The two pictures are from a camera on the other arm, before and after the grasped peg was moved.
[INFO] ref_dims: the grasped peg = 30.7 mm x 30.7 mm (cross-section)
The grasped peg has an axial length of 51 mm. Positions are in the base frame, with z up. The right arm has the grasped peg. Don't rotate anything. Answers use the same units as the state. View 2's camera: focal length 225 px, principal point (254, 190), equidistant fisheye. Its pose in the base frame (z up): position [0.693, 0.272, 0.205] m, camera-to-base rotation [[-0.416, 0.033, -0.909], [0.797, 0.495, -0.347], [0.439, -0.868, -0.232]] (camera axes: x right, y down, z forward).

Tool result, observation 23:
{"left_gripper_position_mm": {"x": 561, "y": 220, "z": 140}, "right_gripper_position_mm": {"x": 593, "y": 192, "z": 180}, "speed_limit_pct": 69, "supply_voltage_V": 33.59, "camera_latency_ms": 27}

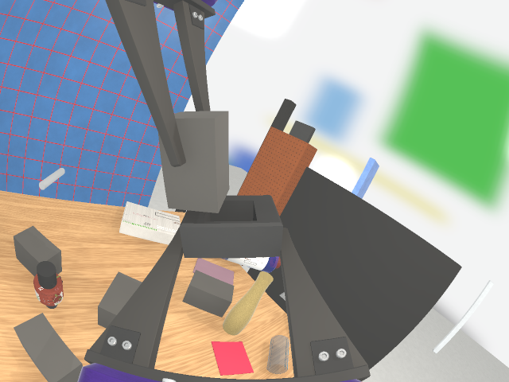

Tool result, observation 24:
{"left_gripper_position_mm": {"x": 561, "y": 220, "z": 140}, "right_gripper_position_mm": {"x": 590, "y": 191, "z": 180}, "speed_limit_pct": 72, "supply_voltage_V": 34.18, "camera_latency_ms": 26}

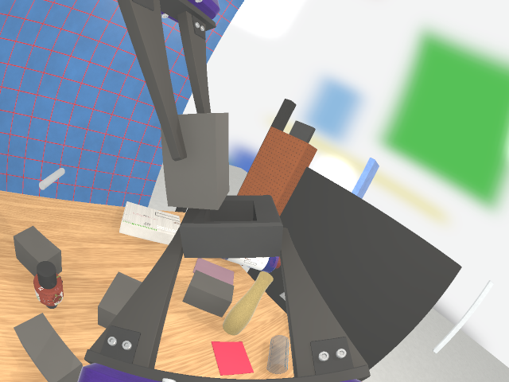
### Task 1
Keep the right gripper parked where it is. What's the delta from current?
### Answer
{"x": 0, "y": 0, "z": 0}

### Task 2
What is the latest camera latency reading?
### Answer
26 ms
